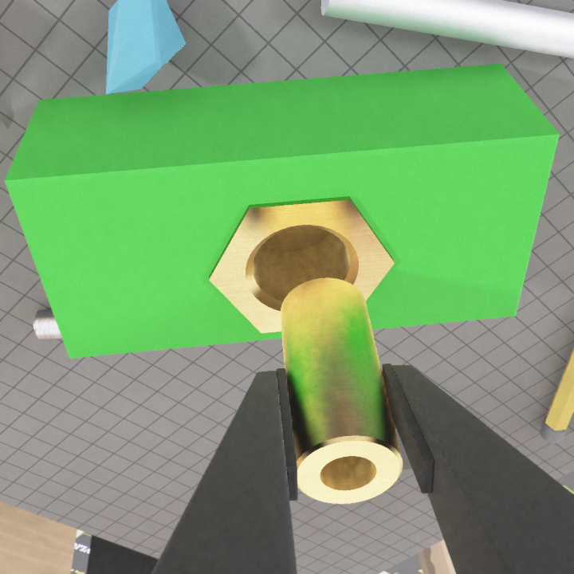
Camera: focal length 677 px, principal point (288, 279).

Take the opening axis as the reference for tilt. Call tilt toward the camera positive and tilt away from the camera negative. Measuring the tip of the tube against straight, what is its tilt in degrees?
-2°

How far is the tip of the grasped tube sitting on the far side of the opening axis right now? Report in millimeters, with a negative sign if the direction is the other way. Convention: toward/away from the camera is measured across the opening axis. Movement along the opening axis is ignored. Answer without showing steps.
+8.3

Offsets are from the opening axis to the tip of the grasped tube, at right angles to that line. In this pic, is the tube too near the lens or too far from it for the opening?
Too far

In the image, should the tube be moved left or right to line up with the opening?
Left

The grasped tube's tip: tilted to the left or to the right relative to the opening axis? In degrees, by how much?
1° right

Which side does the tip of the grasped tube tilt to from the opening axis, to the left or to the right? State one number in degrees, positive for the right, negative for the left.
+1
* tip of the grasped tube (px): (323, 311)
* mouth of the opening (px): (302, 271)
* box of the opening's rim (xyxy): [253, 231, 350, 307]
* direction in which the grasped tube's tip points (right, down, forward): [-0.06, -0.62, 0.78]
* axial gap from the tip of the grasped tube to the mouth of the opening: 7.7 mm
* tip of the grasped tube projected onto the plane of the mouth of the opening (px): (319, 292)
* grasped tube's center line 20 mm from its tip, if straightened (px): (334, 368)
